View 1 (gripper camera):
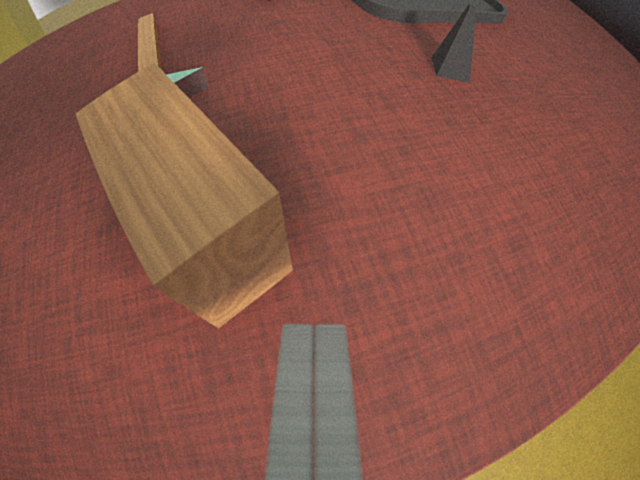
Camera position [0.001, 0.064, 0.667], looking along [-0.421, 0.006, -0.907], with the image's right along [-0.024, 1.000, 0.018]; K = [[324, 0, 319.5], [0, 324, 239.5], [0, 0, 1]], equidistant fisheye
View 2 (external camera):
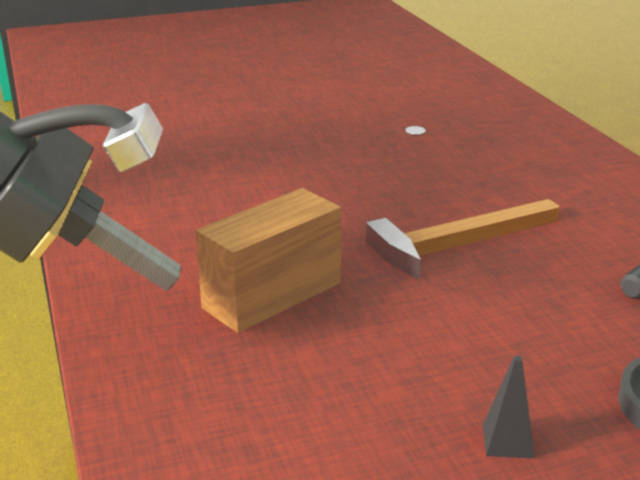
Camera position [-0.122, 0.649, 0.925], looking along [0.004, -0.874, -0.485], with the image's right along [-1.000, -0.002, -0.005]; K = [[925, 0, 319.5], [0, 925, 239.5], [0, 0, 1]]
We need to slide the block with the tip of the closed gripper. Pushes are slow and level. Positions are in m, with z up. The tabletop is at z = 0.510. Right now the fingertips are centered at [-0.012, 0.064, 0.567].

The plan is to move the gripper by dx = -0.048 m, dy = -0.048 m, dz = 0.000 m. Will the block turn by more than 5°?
No

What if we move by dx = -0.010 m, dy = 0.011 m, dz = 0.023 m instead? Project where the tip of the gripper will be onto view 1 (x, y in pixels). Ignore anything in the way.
[359, 289]

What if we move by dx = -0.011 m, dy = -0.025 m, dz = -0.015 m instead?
[245, 310]
